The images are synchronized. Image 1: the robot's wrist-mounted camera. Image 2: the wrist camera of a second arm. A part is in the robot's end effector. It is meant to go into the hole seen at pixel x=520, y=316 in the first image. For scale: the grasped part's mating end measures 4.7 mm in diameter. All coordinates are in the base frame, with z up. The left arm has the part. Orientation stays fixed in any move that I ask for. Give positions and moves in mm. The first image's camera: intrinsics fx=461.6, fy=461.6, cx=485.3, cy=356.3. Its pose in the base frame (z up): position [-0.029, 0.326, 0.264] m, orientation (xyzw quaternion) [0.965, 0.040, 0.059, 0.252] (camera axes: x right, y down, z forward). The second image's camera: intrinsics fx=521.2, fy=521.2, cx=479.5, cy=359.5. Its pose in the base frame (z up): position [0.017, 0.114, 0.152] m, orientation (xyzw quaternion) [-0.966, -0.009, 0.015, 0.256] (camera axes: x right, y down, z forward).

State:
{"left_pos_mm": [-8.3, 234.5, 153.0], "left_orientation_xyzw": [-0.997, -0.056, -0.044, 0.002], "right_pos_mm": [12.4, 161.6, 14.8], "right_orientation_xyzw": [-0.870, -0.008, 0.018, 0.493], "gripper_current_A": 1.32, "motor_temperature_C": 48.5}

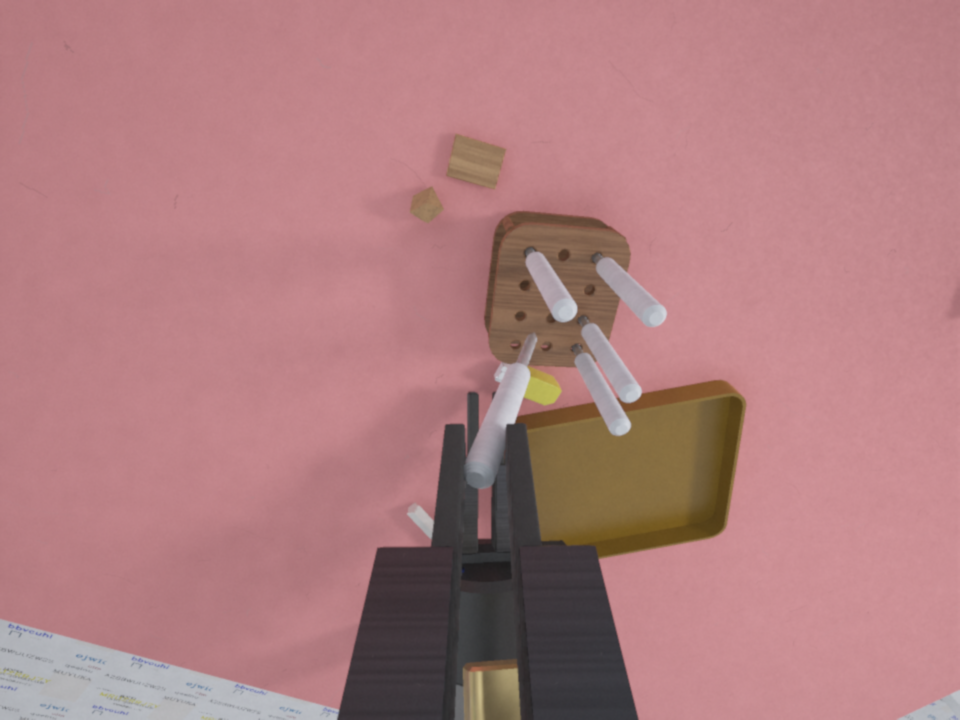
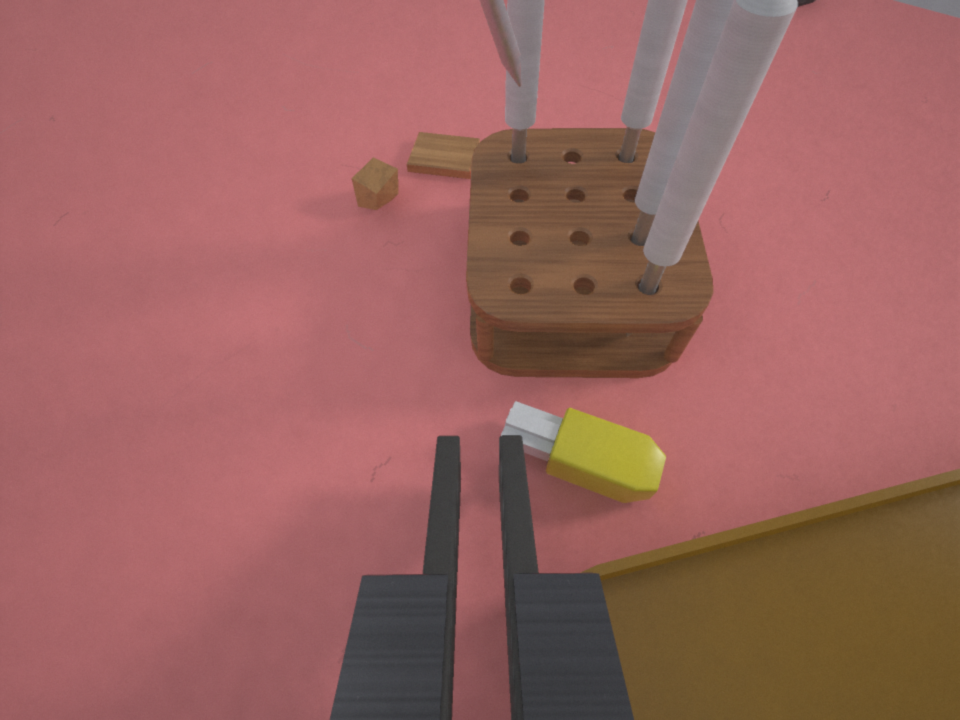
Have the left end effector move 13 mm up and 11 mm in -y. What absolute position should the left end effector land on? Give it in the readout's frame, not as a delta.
[-8.3, 223.5, 166.0]
